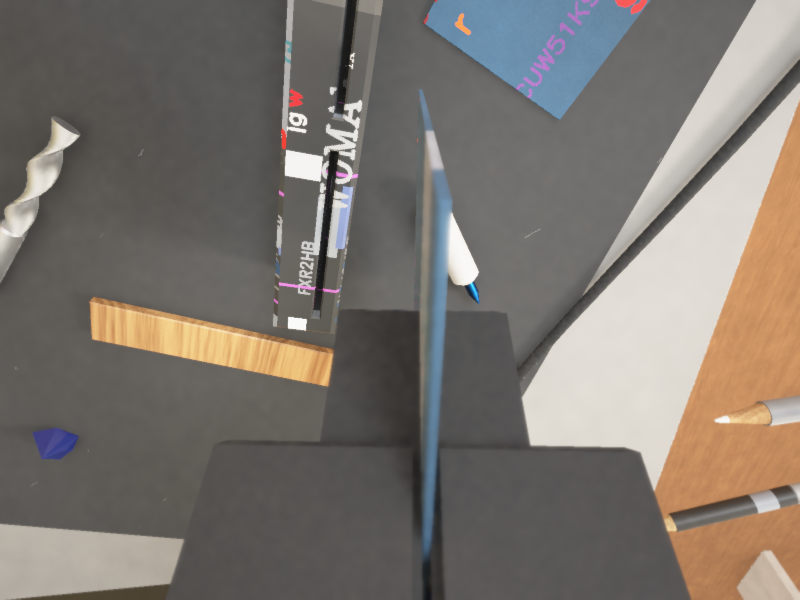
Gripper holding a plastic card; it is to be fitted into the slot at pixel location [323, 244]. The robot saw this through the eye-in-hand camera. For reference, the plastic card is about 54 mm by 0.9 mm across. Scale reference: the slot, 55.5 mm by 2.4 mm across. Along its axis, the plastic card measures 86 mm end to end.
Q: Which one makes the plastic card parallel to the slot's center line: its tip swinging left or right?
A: Left

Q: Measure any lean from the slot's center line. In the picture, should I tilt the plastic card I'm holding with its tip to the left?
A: Yes

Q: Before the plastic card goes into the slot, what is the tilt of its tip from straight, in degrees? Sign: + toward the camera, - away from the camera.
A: -6°

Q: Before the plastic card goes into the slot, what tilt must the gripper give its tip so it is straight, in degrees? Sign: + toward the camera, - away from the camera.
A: +6°

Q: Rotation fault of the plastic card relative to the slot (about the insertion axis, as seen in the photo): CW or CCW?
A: CCW

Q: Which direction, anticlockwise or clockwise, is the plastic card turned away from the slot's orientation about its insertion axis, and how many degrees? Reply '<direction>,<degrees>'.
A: anticlockwise,11

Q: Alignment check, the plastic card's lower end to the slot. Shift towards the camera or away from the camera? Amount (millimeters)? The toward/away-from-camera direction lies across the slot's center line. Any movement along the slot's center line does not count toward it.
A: 18.9 mm away
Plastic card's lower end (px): (417, 205)
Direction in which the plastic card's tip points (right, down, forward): [0.02, -0.48, 0.88]
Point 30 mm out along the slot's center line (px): (311, 304)
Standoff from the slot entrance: 11.2 mm
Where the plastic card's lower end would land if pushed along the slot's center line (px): (414, 188)
